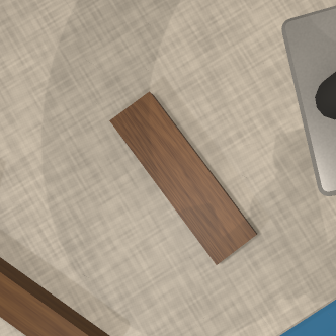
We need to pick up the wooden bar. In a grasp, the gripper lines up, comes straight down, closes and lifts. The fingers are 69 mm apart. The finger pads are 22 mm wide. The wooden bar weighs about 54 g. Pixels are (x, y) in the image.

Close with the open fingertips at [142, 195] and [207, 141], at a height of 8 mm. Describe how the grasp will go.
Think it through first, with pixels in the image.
Way in: clear.
The fingers overlap it by 7 mm from their tips.
Width at the pads: 40 mm
Once gripped, the pads press on it head-on.
Weight: about 54 g
Center of mass: [184, 177], 11 mm horizontally from the middle of where it's gripped
The pads can hold that.
Answer: It's held firmly, and lifts cleanly.
